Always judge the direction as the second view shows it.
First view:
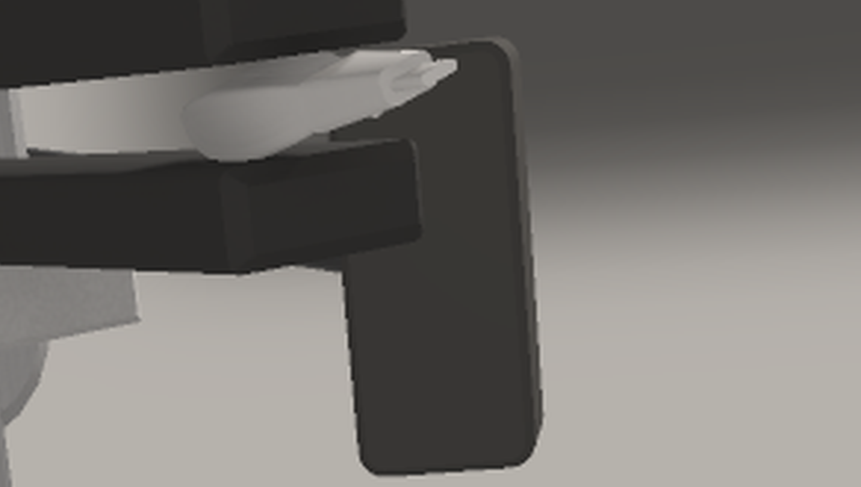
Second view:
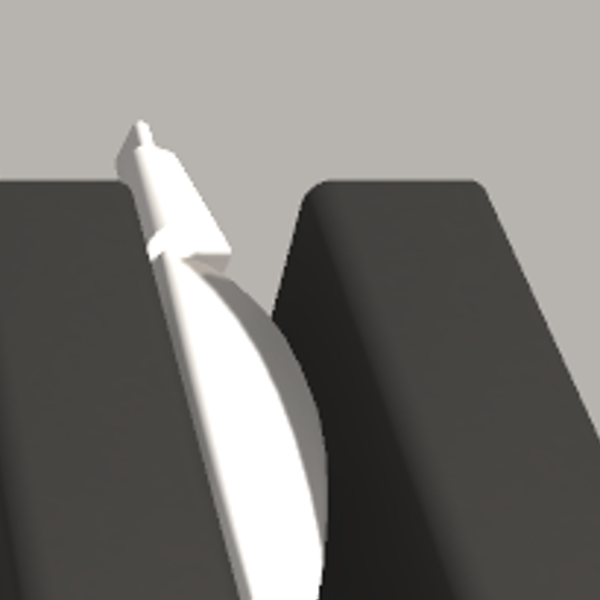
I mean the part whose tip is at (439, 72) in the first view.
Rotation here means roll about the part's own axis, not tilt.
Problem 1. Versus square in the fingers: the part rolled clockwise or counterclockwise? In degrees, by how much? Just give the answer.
18 degrees clockwise
